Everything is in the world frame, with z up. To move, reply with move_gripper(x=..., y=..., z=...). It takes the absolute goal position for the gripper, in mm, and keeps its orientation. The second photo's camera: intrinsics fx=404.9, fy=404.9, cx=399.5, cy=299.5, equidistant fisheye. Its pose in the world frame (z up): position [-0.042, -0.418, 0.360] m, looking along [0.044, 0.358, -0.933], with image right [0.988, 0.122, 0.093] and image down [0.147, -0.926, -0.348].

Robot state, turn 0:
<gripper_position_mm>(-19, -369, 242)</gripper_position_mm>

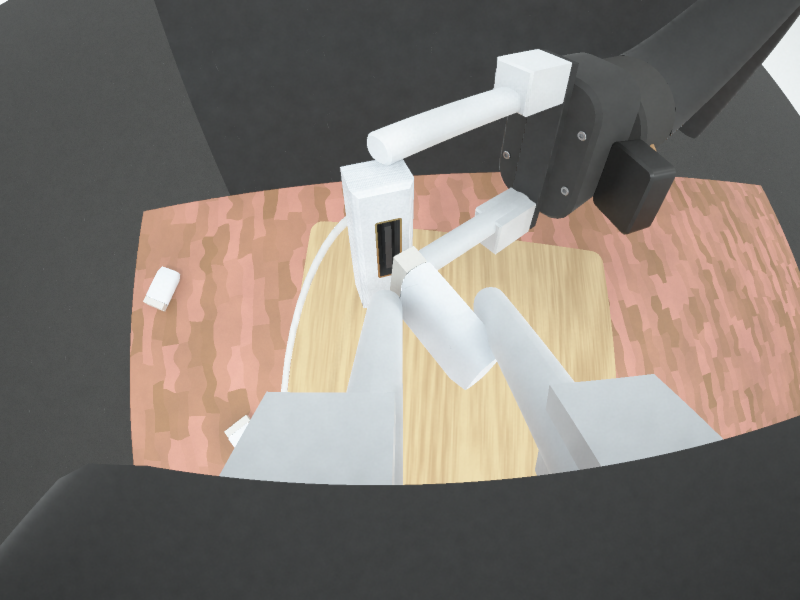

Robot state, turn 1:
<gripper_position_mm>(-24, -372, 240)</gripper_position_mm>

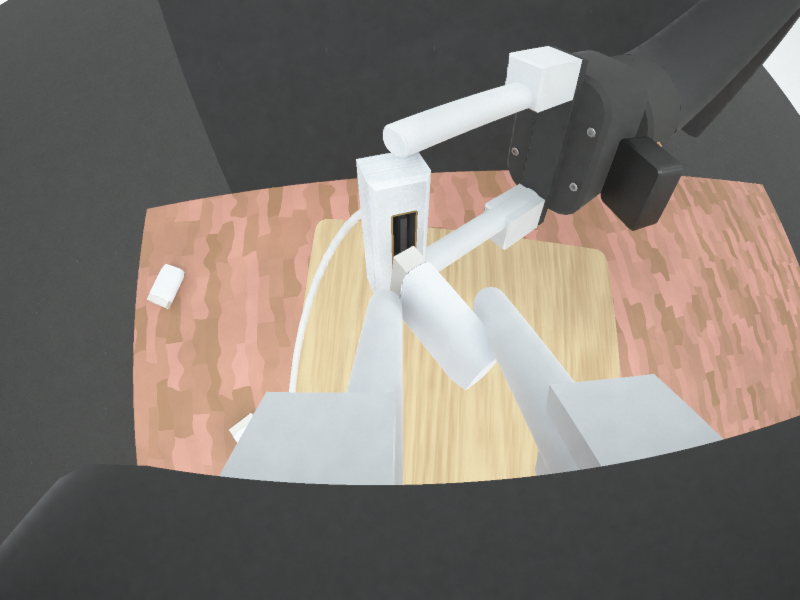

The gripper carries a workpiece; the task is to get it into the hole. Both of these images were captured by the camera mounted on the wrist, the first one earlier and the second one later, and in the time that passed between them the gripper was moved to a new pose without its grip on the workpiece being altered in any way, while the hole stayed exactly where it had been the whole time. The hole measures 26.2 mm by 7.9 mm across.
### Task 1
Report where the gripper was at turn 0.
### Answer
(-19, -369, 242)
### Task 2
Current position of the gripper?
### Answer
(-24, -372, 240)
